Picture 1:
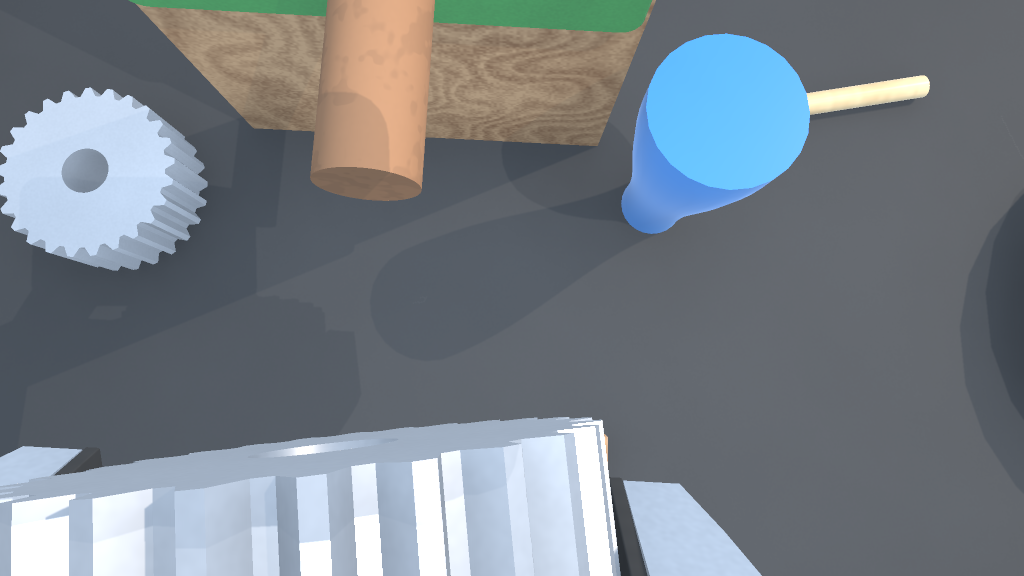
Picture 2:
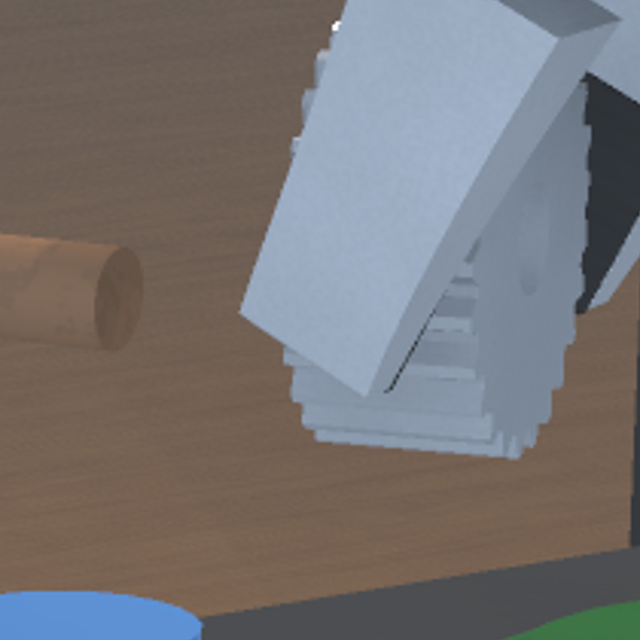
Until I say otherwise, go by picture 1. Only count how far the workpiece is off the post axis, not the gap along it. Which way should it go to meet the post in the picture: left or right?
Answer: Right
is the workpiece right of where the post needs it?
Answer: no
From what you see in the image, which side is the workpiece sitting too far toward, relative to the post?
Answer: The left
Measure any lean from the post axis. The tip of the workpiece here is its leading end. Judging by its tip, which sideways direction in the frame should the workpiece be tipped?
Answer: Right
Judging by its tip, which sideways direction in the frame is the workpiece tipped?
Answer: Left
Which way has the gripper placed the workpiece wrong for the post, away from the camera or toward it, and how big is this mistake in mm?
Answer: Toward the camera, 11.1 mm.
